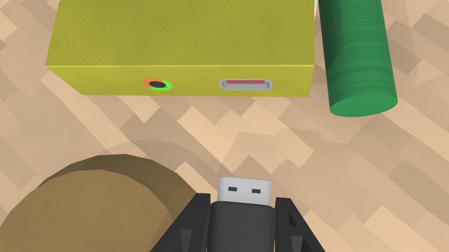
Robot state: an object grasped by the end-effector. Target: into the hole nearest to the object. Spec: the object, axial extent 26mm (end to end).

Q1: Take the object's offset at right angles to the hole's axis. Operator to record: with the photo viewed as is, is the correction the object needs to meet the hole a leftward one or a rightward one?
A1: Leftward
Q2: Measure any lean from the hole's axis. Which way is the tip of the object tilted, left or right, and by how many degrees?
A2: Right, 1.9 degrees
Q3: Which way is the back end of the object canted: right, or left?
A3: It's canted left.
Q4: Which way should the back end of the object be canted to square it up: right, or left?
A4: It should be canted right.
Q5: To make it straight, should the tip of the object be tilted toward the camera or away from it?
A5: The tip should be tilted 6.0° toward the camera.
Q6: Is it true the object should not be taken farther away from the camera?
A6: No
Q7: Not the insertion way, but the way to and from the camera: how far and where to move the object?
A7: 1.4 mm farther from the camera
